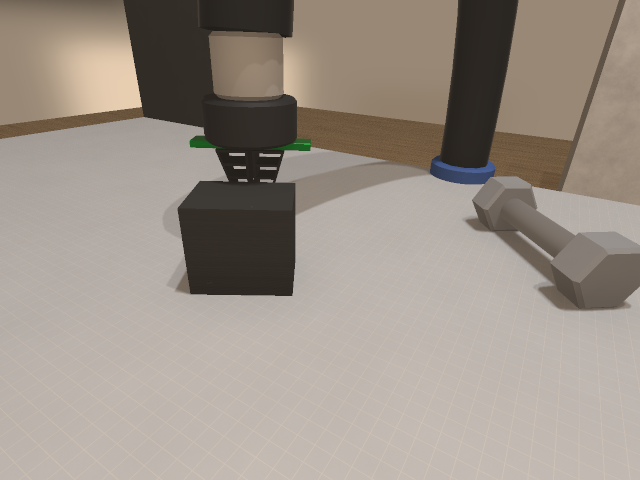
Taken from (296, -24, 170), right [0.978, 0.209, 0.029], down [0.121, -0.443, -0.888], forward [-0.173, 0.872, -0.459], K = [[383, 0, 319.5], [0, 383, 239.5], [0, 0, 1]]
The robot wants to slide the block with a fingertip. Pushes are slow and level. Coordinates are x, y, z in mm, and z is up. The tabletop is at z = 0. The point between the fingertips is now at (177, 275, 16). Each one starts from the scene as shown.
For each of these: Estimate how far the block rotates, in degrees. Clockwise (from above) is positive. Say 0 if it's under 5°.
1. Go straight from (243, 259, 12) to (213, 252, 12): -14
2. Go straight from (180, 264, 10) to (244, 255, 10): 16
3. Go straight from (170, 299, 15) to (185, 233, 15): 0
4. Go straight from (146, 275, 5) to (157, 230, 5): -10
